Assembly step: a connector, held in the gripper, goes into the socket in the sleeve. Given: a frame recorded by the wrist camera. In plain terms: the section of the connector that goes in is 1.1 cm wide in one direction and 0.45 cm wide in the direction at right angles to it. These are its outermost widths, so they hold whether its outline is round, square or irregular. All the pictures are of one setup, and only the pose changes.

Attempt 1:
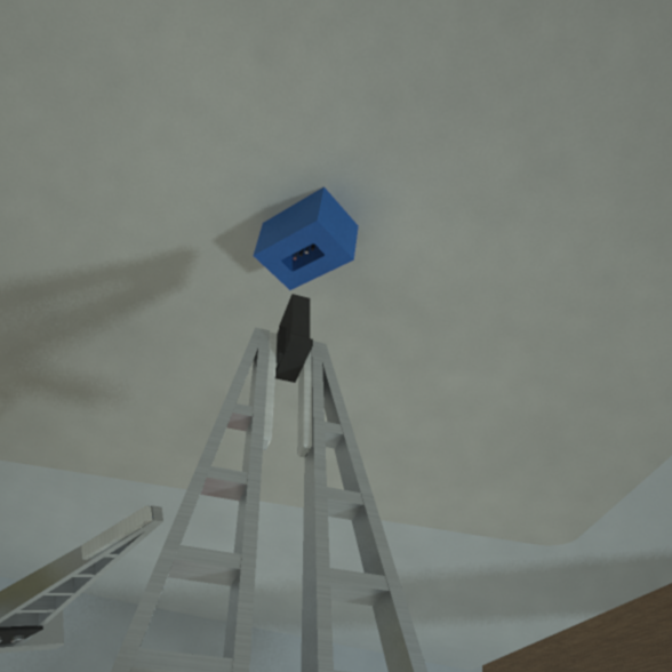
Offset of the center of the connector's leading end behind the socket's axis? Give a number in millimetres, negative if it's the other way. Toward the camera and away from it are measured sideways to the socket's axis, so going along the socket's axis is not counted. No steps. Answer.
-2.0
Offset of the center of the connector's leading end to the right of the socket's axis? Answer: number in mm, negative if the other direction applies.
0.7
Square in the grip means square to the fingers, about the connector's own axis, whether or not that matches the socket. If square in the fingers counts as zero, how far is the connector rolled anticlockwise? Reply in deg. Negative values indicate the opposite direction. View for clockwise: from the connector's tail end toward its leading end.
0.0
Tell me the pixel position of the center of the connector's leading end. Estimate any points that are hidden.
(294, 311)
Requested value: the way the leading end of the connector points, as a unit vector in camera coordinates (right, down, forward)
[0.02, -0.70, 0.71]

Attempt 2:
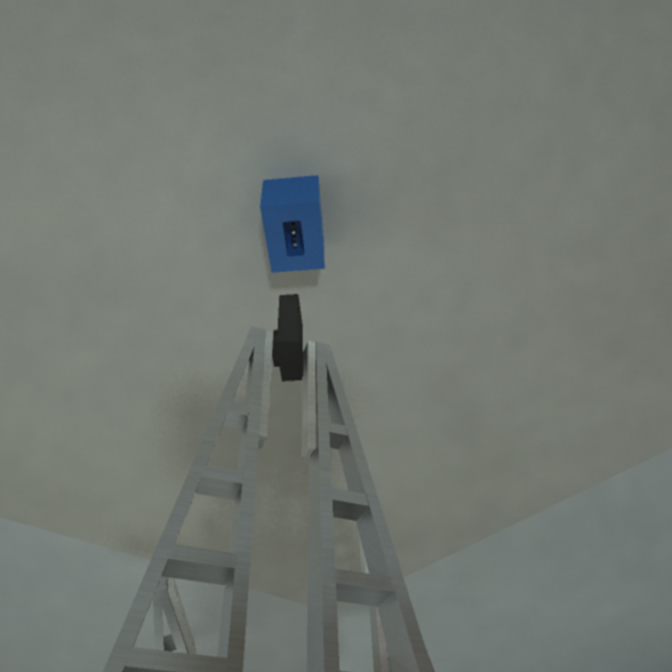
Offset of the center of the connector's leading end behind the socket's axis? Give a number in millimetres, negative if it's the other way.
0.0
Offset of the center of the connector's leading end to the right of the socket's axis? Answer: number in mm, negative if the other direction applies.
0.0
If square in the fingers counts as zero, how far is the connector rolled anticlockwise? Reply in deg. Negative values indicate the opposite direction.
23.3
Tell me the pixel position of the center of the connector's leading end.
(291, 311)
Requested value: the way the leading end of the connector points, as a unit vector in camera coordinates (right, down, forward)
[0.02, -0.70, 0.71]

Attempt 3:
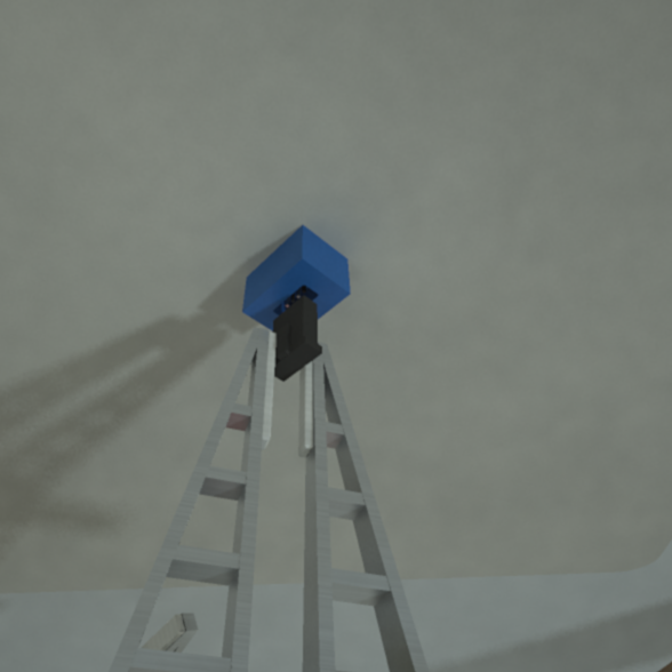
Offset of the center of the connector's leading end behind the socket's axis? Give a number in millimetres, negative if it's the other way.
0.0
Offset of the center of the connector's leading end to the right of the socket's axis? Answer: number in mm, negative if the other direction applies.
0.0
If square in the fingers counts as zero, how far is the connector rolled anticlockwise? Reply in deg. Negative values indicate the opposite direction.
-24.4
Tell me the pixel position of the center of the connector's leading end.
(295, 312)
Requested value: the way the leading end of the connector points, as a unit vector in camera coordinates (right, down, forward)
[0.02, -0.70, 0.71]

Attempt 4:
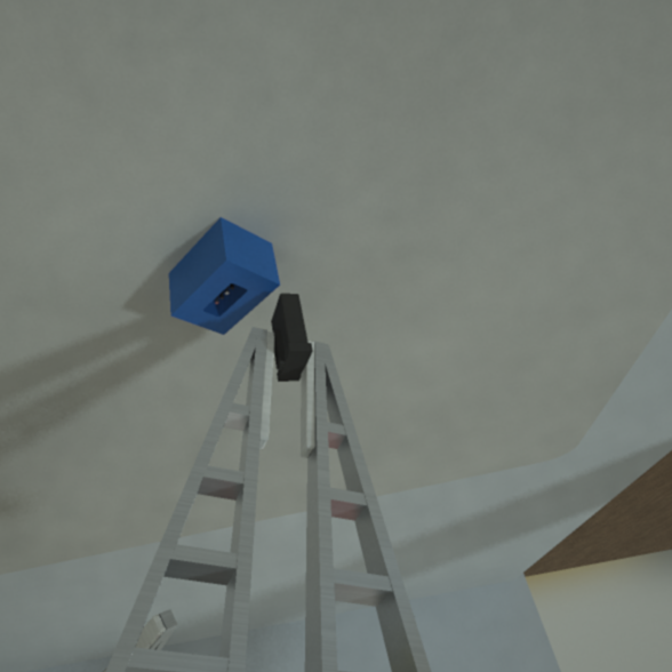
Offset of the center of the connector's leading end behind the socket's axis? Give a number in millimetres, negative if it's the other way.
2.1
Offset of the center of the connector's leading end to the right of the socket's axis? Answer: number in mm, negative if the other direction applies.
13.3
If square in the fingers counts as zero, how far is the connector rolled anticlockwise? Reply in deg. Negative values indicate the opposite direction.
3.9
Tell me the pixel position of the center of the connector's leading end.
(284, 307)
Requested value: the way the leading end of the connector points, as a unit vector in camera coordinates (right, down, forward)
[-0.15, -0.82, 0.55]

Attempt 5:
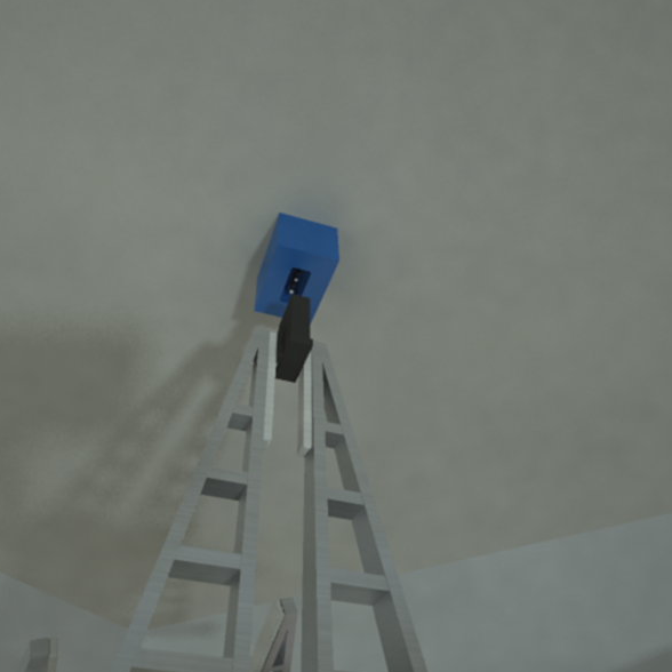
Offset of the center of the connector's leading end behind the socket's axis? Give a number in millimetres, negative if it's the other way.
0.0
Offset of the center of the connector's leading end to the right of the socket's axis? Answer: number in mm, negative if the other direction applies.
0.0
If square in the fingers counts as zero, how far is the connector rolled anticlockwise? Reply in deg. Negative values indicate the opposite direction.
0.0
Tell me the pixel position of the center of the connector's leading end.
(294, 311)
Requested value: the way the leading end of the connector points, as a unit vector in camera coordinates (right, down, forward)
[0.02, -0.70, 0.71]

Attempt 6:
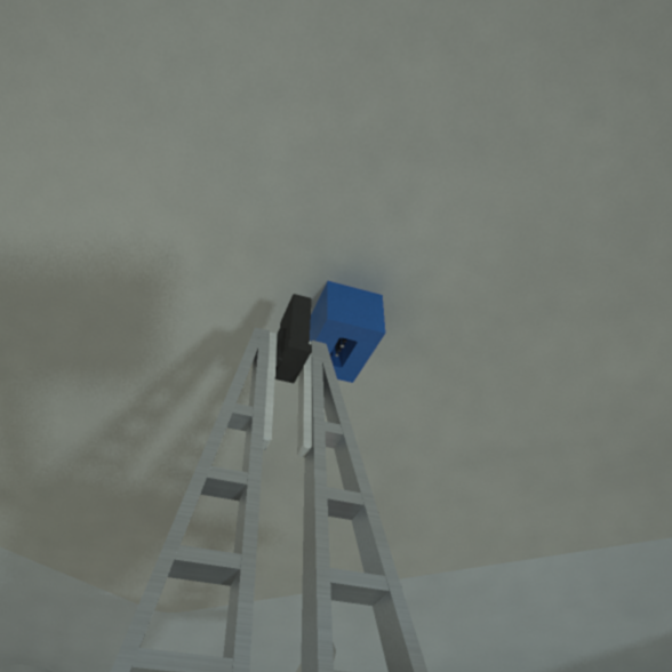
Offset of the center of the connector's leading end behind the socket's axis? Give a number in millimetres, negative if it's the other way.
-17.6
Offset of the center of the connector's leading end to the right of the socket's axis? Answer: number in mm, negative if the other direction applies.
-11.3
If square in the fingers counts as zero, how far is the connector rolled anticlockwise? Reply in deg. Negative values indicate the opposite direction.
0.0
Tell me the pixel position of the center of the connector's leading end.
(295, 310)
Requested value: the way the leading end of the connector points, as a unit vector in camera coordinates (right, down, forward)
[0.06, -0.78, 0.63]

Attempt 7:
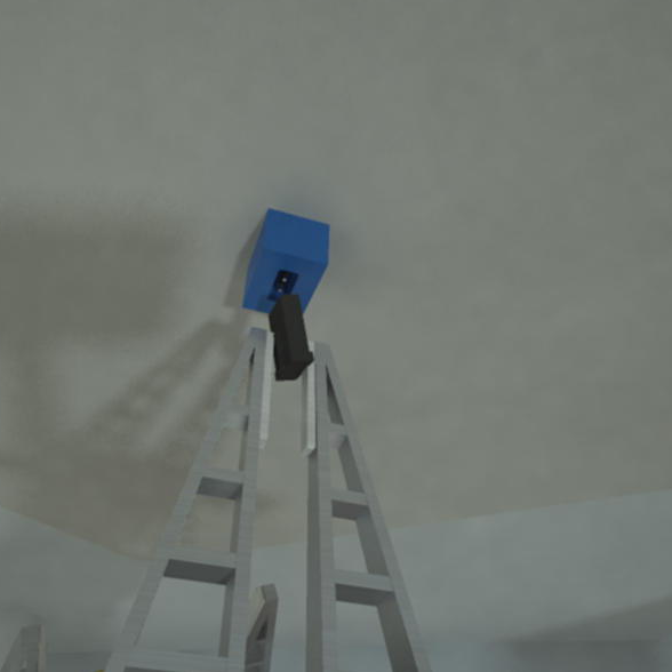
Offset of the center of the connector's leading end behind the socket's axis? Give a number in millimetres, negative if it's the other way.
-1.8
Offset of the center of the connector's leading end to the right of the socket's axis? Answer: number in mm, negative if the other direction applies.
0.4
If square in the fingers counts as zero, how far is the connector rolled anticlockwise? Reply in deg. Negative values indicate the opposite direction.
-1.7
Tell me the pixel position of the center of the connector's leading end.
(283, 305)
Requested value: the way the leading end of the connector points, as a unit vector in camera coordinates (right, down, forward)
[-0.16, -0.92, 0.37]

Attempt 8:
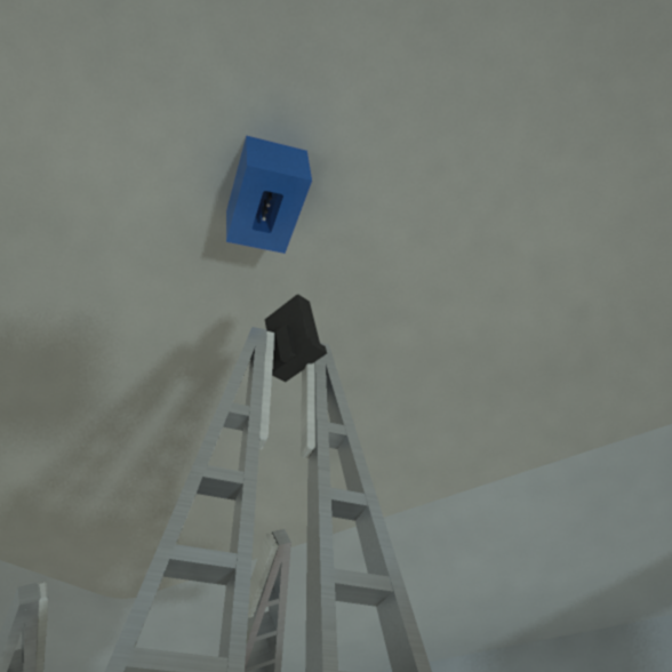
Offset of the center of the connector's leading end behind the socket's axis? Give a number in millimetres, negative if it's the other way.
14.2
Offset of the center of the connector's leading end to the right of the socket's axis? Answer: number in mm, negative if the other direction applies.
2.8
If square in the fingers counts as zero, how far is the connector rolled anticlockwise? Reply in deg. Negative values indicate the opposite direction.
-29.9
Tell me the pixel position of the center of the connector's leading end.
(286, 310)
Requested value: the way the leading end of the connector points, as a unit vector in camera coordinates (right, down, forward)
[-0.16, -0.75, 0.64]
